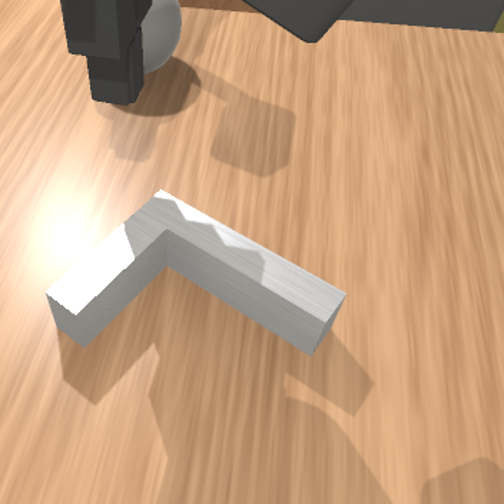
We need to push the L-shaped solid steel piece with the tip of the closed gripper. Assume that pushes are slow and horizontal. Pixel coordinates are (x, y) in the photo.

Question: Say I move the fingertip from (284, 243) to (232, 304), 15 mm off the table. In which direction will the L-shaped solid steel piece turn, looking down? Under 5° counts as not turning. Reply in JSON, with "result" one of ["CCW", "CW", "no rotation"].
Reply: {"result": "CW"}
